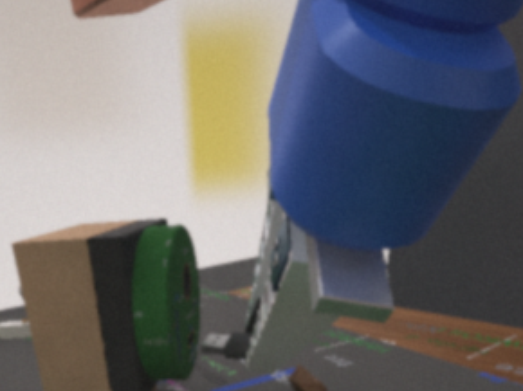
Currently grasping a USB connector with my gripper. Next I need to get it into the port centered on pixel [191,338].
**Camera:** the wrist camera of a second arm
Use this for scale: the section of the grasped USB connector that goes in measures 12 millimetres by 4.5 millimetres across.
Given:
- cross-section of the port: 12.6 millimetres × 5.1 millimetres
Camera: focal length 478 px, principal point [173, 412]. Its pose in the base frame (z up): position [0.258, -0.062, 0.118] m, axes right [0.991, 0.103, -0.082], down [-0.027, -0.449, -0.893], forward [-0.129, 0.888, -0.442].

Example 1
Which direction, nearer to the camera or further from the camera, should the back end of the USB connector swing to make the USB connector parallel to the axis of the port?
further

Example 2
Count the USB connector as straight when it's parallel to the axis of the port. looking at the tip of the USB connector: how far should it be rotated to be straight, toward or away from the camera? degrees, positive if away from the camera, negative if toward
-10°

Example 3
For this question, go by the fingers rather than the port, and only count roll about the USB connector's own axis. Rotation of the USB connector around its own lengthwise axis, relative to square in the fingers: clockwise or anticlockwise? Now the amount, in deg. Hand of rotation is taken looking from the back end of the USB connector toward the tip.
Hard to tell from this view: probably between 45° clockwise and 11° clockwise. A closer look or another angle would help.

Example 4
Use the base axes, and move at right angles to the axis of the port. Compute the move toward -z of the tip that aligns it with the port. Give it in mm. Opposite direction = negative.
1.4

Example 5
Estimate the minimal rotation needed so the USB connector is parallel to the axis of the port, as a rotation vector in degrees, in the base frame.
[0, 0, 10]

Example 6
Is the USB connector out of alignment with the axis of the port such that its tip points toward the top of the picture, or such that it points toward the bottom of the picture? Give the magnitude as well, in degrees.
up, 3°

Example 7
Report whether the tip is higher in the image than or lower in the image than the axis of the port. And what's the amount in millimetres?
lower, 2.6 mm

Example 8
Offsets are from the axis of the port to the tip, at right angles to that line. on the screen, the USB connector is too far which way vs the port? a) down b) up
a

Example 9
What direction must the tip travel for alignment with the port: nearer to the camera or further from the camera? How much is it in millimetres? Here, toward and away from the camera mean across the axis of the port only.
Unclear from this view: probably between 2.0 mm nearer and 17.0 mm further. A closer look or another angle would help.

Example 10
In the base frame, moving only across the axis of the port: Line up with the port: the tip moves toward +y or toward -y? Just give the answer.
+y

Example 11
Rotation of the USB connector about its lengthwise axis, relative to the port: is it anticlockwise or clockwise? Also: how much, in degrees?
Can't tell exactly from this view: probably between 3° anticlockwise and 37° anticlockwise. A closer look or another angle would help.

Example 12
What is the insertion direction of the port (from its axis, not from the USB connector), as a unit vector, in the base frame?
[-0.99, 0.13, 0.00]

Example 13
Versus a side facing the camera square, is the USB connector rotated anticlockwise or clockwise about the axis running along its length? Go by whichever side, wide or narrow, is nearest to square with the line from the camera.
anticlockwise
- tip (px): [205, 343]
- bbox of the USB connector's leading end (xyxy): [200, 334, 209, 353]
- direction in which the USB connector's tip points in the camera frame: [-0.92, -0.11, 0.39]
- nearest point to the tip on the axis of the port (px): [209, 338]
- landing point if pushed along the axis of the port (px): [185, 343]
